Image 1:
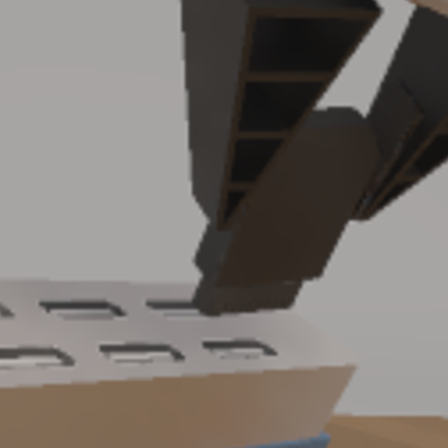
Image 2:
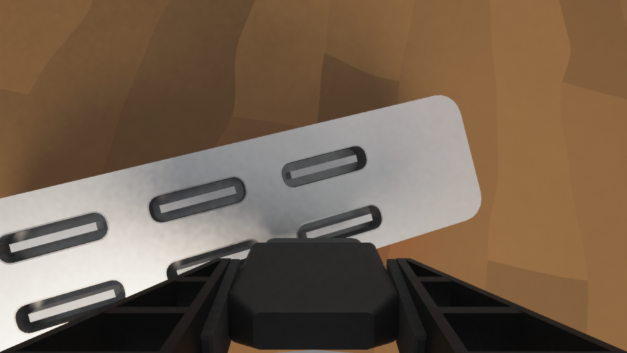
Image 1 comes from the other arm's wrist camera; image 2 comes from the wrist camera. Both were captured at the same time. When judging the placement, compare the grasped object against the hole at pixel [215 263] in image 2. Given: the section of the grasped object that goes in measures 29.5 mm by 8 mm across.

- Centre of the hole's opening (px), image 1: [143, 352]
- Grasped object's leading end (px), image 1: [242, 303]
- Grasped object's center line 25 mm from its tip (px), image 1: [281, 216]
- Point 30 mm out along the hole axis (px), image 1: [196, 235]
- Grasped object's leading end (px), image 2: [313, 250]
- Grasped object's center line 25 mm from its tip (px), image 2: [313, 281]
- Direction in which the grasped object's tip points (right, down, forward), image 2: [0.00, -0.14, 0.99]
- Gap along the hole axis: 14.5 mm
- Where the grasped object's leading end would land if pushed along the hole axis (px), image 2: [303, 245]
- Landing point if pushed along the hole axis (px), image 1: [217, 355]

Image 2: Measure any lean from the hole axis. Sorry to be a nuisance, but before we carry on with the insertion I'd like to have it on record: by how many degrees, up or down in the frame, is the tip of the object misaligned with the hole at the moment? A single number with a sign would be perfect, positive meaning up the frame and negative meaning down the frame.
+10°

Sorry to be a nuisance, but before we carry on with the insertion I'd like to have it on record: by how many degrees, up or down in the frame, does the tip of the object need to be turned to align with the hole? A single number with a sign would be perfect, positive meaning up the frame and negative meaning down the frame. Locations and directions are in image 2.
-10°

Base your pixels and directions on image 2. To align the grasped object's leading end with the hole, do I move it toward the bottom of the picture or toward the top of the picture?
Down

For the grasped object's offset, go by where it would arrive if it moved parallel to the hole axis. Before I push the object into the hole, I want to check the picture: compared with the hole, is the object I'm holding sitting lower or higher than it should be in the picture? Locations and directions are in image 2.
higher

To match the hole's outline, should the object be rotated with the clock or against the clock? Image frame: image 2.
against

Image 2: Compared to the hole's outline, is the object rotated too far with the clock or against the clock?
with

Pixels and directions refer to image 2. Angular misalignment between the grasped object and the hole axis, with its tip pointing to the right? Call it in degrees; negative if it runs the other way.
13

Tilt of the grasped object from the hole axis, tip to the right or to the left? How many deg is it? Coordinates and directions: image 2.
13° right
